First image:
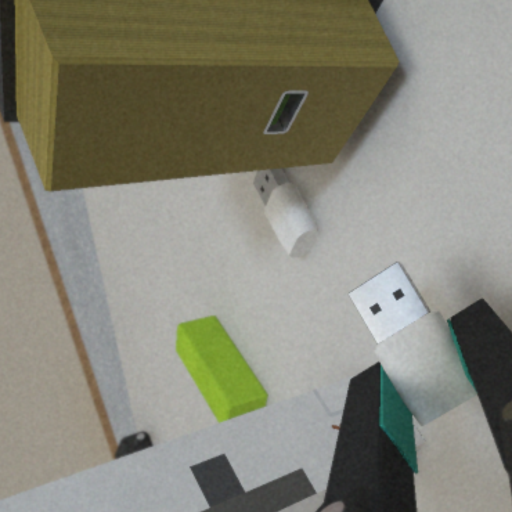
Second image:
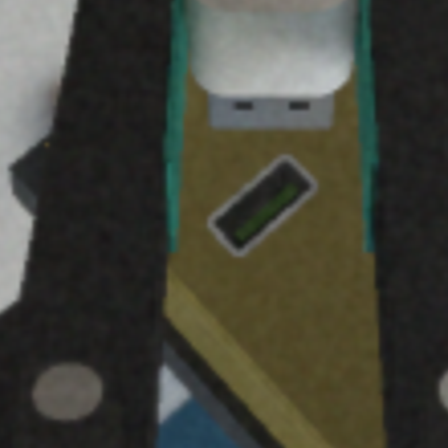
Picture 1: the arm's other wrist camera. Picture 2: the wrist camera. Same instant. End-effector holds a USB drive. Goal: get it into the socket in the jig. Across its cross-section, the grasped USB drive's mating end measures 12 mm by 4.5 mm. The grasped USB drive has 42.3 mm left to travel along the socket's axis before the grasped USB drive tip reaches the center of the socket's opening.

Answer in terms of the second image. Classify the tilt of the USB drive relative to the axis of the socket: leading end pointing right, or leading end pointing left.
right

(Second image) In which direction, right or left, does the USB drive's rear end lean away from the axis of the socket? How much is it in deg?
left, 5.7°

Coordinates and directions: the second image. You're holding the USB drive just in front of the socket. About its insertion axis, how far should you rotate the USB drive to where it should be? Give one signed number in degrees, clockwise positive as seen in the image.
-43.1°

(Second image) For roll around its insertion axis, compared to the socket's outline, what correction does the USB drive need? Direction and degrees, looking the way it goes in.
Counterclockwise 43.1°

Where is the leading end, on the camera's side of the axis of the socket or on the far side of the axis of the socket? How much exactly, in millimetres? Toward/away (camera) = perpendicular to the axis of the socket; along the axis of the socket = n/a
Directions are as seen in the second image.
camera's side, 2.9 mm

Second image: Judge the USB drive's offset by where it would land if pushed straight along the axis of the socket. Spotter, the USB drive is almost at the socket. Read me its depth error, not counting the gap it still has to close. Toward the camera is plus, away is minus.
+2.9 mm

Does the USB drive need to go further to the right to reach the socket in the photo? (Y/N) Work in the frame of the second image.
Y

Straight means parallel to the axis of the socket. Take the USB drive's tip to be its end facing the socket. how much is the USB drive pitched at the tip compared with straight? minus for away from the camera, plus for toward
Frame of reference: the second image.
+2.0°

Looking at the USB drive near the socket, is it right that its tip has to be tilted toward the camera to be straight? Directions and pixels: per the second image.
No
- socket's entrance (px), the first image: (285, 113)
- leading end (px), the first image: (374, 278)
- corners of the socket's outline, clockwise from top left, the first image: (285, 93), (305, 92), (285, 131), (266, 132)
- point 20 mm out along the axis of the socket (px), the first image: (322, 192)
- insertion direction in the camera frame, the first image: [-0.41, -0.90, 0.16]
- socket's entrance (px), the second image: (262, 204)
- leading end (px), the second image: (271, 107)
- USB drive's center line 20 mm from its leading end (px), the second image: (271, 20)
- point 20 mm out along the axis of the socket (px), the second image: (277, 154)
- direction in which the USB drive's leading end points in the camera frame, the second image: [0.00, 0.44, 0.90]
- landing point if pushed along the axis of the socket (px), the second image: (240, 222)
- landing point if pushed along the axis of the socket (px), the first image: (291, 101)

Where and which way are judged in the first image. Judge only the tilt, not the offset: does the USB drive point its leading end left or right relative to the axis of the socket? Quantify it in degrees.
left, 5.5°

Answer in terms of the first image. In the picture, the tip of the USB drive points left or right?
left
